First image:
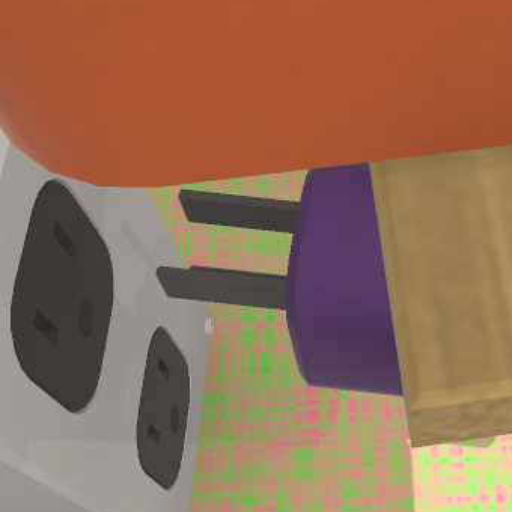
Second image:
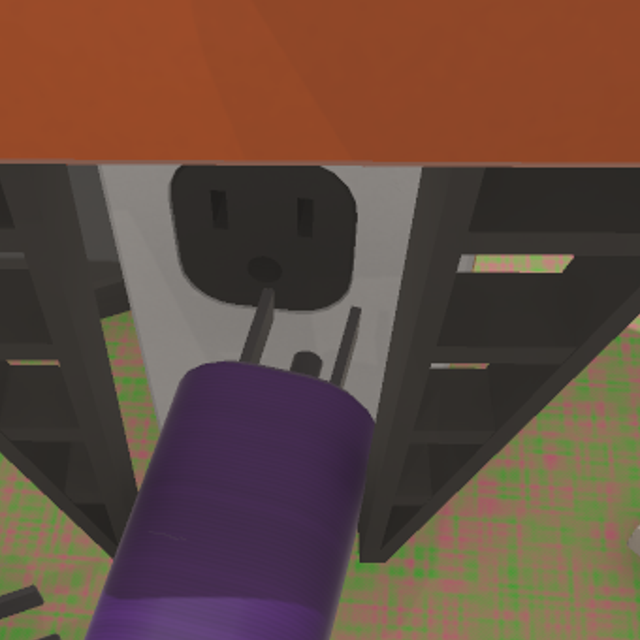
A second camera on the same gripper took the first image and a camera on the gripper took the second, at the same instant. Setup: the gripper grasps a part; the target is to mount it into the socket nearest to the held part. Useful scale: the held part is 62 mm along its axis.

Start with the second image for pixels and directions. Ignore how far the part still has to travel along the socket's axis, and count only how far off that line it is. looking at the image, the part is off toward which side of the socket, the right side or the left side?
the right side
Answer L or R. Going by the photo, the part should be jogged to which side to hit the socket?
L
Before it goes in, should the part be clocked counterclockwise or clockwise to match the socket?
counterclockwise
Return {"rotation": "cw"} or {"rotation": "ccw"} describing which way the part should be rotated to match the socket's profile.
{"rotation": "ccw"}
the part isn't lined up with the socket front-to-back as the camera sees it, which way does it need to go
forward, toward the camera
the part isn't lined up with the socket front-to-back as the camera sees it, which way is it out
back, away from the camera
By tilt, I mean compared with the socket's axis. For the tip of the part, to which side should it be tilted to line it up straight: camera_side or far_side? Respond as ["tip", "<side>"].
["tip", "far_side"]
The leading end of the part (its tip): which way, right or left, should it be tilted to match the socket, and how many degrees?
Left, 5°
